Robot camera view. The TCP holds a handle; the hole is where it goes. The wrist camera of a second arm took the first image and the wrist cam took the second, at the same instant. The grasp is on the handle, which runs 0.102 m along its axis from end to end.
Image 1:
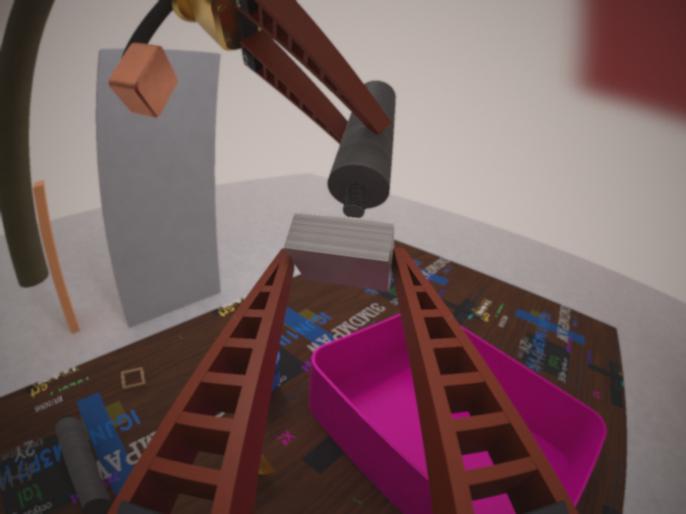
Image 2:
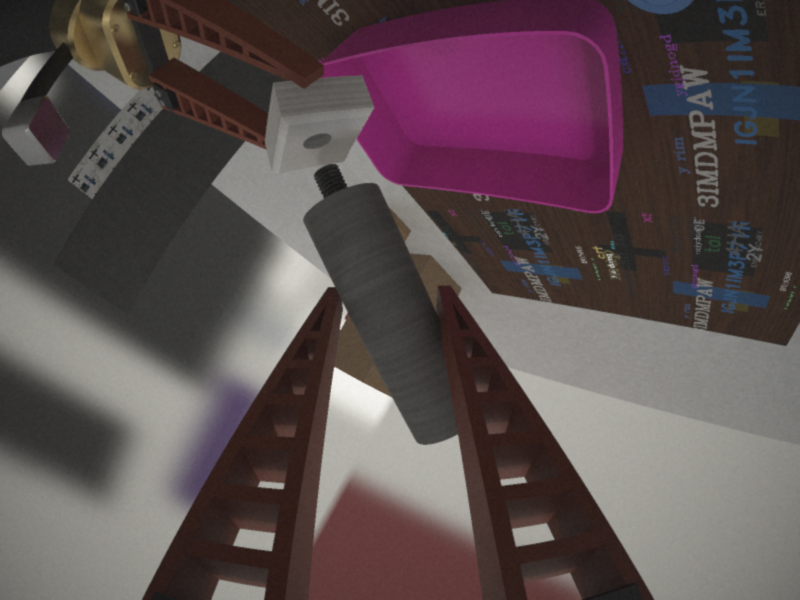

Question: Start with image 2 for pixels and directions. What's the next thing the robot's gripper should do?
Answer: Swing the handle's rear end 7° left, pivoting on its tip. Shift the handle 4 mm closer to the camera. Then push it straight in.
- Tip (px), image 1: (353, 212)
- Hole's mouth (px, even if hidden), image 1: (339, 231)
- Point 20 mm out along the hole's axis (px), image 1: (348, 193)
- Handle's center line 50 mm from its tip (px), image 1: (367, 143)
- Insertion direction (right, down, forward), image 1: [-0.20, 0.90, -0.39]
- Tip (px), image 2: (325, 170)
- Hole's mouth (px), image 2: (317, 141)
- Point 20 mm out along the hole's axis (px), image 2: (331, 188)
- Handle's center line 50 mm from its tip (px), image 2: (383, 293)
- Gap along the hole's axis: 11 mm
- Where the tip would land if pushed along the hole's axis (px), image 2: (318, 146)
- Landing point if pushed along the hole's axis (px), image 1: (348, 233)
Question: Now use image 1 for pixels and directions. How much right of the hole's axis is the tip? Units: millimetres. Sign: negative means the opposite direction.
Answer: 4
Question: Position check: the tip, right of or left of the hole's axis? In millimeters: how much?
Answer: Right, 4 mm
